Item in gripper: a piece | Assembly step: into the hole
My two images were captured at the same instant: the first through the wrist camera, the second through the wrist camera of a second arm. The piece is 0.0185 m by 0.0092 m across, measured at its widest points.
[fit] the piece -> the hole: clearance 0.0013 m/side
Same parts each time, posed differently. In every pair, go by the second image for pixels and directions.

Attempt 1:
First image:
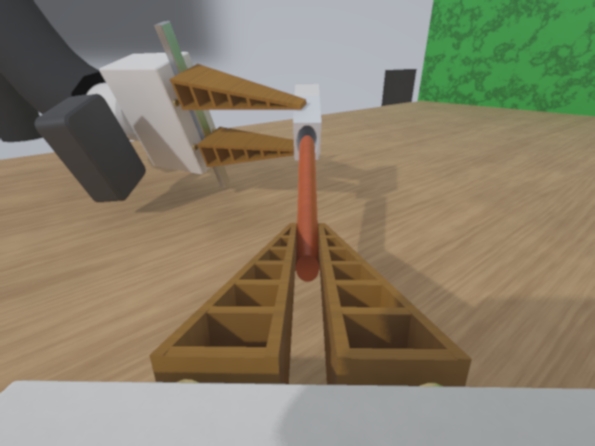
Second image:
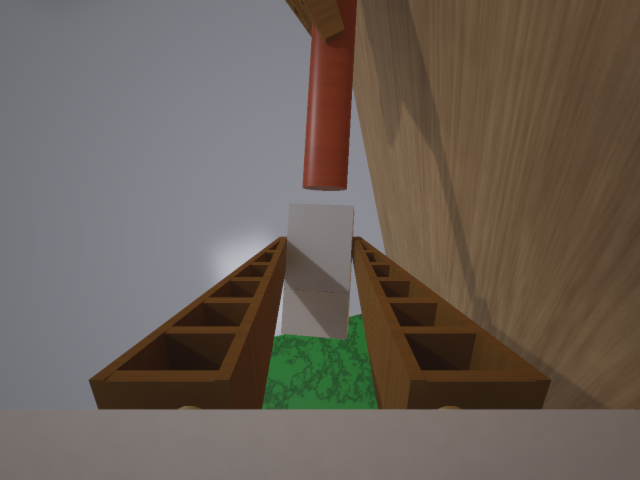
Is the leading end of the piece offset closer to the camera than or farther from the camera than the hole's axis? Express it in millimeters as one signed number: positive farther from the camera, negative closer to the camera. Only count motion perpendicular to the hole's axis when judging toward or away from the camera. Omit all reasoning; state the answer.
0.0
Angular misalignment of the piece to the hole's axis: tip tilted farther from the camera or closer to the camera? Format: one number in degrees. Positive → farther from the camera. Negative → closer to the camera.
0
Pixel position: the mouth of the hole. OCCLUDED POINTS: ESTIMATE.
(323, 207)
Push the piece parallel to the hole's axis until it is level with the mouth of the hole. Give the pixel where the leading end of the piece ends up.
(323, 207)
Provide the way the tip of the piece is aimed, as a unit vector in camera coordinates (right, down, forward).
[-0.06, 1.00, -0.05]
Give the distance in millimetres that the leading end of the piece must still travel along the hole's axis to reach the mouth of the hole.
7.9 mm

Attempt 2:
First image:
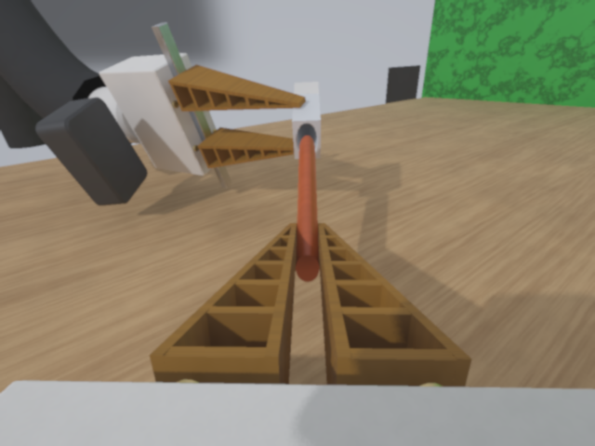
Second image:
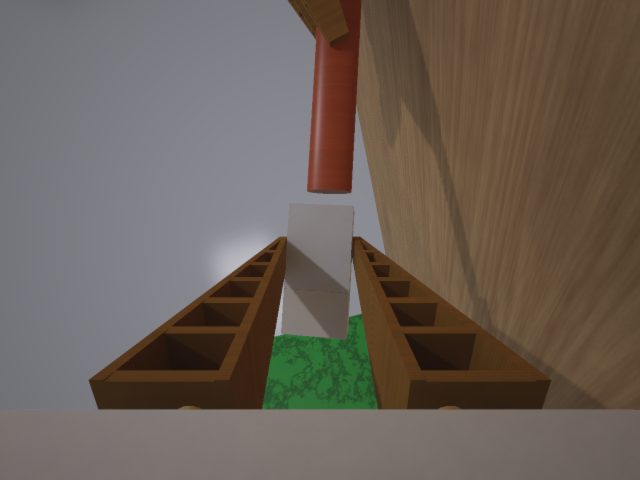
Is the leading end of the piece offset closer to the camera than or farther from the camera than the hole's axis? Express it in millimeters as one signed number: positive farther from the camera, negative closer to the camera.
-0.2
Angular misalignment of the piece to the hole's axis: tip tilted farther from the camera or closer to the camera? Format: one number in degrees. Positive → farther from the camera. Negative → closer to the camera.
0
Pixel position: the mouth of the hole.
(323, 207)
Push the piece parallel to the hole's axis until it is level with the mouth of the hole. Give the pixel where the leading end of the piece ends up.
(328, 207)
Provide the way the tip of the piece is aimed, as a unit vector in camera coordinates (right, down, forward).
[-0.06, 1.00, -0.05]
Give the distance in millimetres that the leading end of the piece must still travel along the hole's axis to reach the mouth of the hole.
6.6 mm

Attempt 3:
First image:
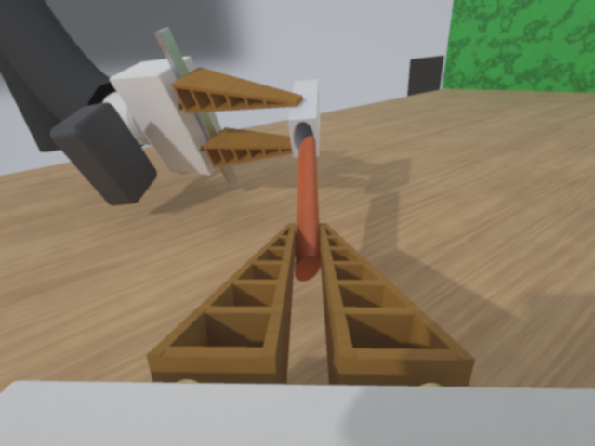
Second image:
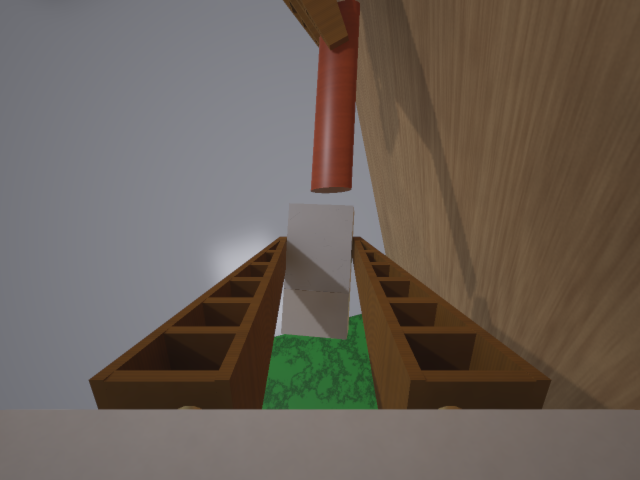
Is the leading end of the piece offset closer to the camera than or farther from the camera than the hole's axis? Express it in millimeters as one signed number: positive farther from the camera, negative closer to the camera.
1.6
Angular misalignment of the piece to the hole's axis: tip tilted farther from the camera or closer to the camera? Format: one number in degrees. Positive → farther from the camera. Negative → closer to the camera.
-3
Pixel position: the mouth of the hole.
(323, 207)
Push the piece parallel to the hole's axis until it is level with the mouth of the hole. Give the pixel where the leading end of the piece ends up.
(329, 208)
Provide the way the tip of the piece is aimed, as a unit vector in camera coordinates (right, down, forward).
[-0.06, 0.99, -0.10]
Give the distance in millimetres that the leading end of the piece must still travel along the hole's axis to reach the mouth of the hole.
7.7 mm

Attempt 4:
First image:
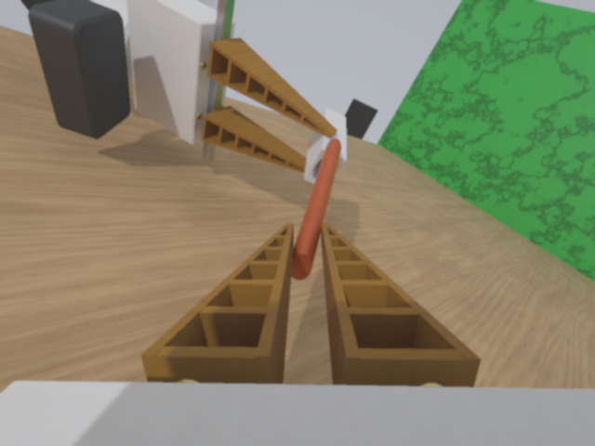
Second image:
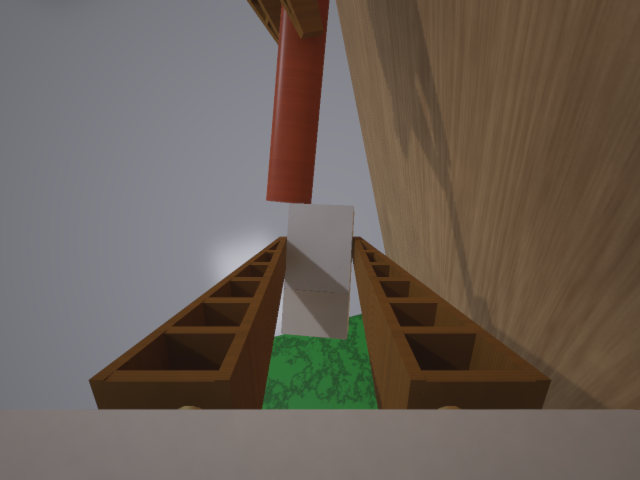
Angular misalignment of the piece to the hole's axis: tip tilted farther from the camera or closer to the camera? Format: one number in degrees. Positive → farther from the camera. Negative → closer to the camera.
7
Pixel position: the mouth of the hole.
(323, 207)
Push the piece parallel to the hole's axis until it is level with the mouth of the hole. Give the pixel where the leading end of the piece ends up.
(288, 205)
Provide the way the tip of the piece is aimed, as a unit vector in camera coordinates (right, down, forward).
[-0.09, 0.99, 0.07]
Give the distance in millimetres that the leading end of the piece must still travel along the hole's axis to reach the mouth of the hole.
1.1 mm
